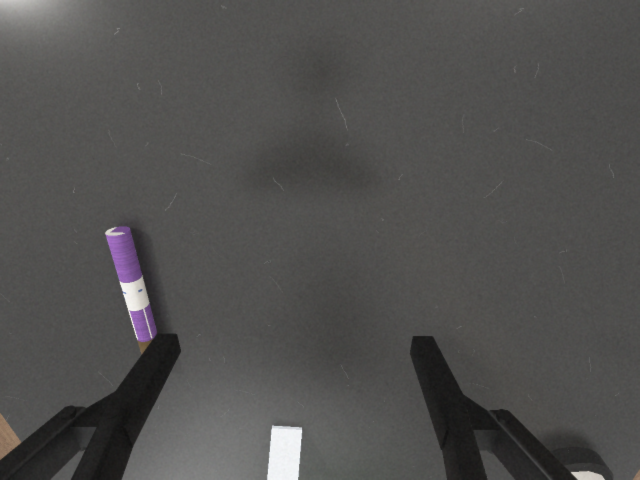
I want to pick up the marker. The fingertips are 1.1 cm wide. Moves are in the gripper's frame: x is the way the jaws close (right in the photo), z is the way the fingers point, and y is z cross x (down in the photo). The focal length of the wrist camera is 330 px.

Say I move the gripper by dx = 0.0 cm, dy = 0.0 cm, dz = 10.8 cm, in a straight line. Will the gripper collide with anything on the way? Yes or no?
No

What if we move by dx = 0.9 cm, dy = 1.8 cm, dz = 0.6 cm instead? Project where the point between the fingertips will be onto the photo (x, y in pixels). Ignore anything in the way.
(314, 361)

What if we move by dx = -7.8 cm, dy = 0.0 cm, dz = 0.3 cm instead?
(128, 337)
